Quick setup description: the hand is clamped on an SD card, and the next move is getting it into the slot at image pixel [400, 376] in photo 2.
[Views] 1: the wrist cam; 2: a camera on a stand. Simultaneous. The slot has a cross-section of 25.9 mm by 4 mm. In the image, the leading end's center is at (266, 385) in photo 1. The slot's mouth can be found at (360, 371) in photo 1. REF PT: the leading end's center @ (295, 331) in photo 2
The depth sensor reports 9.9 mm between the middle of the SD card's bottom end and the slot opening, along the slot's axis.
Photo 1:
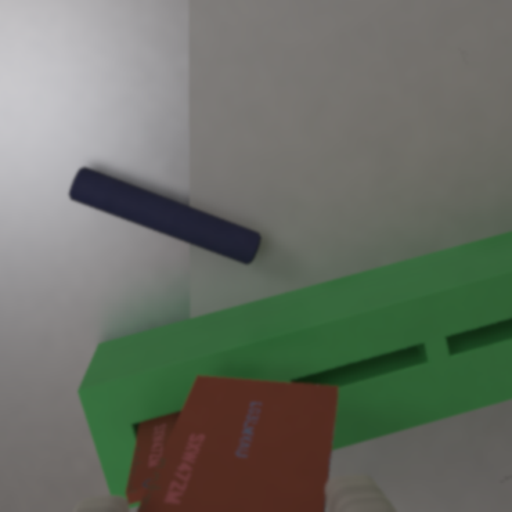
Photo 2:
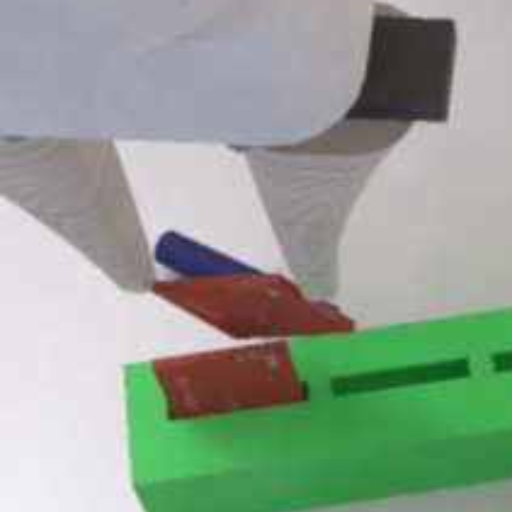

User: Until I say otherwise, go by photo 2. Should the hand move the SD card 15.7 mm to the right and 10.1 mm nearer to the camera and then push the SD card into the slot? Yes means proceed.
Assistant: No. Tilt the SD card's rear end 19° to the right and 5° further from the camera, pivoting on its leading end. Twist it 12° anticlockwise, as seen from its rear end. Then make that move, and push it straight in.
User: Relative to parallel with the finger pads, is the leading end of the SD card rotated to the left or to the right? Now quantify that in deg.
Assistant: 16° right
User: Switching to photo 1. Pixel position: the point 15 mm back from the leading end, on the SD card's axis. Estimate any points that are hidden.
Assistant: (248, 450)
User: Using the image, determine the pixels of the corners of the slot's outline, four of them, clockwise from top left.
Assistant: (291, 380), (424, 343), (428, 362), (296, 400)
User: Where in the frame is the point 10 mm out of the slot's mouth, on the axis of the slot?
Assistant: (374, 396)
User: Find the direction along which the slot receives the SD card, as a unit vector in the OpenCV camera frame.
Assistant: [-0.09, -0.14, 0.99]
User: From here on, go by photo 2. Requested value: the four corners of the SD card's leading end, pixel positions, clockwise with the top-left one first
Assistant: (236, 329), (356, 321), (355, 333), (235, 340)
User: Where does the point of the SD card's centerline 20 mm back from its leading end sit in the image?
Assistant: (245, 301)
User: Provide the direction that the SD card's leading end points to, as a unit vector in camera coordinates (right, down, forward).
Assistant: [0.28, 0.25, 0.93]
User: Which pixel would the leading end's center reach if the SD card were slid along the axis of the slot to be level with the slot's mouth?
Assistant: (304, 355)
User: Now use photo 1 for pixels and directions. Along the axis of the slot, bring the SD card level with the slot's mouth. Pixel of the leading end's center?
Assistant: (262, 360)
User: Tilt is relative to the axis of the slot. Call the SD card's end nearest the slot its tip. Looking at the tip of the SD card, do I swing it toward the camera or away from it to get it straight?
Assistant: Away
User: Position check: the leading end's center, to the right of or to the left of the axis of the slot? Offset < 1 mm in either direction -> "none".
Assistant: left
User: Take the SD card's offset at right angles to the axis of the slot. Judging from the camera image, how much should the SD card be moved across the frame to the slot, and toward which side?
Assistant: 16.4 mm toward the right
